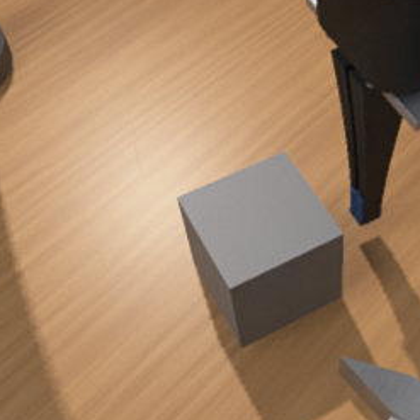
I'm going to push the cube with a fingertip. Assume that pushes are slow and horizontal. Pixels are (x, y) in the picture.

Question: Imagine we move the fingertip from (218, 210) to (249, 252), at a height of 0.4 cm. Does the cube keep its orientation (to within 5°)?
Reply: Yes
